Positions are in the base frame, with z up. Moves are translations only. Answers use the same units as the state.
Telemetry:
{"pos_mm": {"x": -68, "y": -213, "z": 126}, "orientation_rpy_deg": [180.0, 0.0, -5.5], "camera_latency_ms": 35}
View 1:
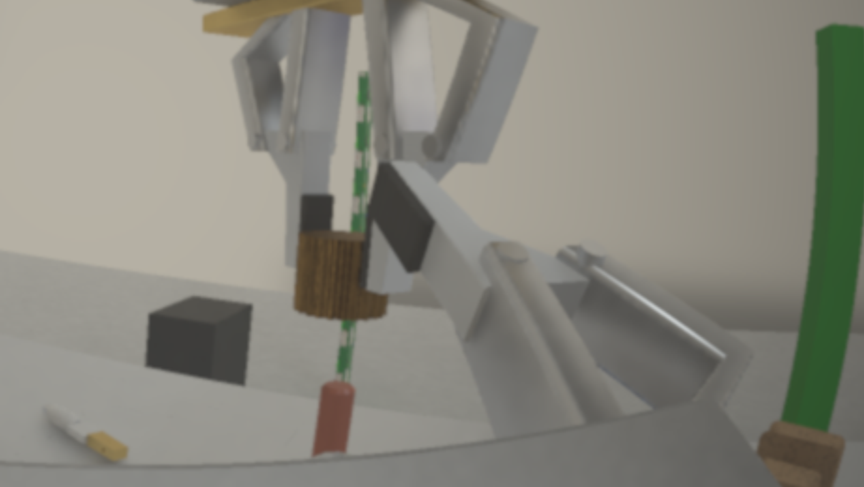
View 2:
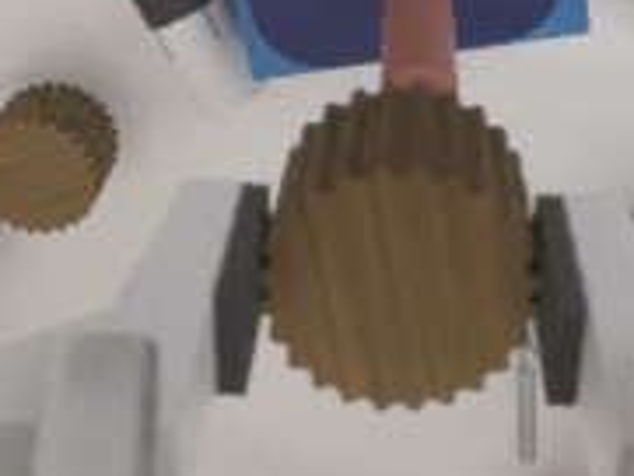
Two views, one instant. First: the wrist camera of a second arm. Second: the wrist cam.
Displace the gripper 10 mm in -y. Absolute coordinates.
{"x": -68, "y": -223, "z": 126}
